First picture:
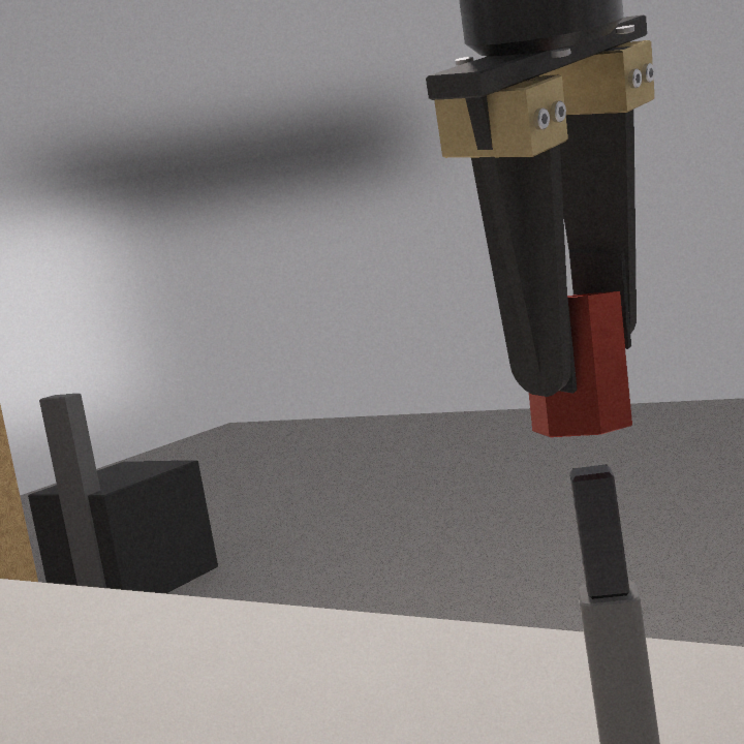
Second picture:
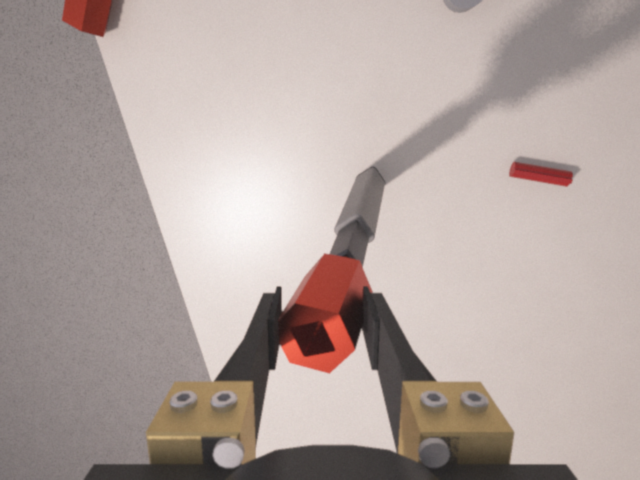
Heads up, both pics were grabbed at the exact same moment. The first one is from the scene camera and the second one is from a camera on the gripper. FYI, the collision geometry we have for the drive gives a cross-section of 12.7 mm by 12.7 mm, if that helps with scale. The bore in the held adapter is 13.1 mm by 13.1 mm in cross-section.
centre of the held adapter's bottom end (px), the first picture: (581, 428)
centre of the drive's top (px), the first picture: (590, 470)
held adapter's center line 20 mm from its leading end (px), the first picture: (575, 364)
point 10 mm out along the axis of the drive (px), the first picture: (586, 438)
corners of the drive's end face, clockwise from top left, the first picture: (572, 468), (606, 463), (609, 472), (574, 476)
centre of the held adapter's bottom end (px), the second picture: (338, 283)
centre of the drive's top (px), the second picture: (343, 266)
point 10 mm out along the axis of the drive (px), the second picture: (340, 277)
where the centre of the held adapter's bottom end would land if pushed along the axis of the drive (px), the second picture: (342, 269)
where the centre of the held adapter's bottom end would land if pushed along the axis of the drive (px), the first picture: (587, 469)
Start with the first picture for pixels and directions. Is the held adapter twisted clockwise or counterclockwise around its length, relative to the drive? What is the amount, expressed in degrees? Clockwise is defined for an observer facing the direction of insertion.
12 degrees clockwise
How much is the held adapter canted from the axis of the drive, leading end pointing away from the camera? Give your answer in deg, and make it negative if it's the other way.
-3
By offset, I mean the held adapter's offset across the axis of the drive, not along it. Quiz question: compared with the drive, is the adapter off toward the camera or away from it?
Away from it
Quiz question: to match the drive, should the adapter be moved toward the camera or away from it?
Toward it
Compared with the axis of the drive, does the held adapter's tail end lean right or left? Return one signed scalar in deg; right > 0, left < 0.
2
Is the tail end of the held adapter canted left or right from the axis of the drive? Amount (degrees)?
2 degrees right
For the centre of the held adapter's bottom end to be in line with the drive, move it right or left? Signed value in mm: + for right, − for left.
1.0
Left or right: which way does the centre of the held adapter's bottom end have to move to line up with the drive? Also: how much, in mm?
1.0 mm right
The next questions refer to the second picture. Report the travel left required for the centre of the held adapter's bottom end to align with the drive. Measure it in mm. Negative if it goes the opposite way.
-0.1
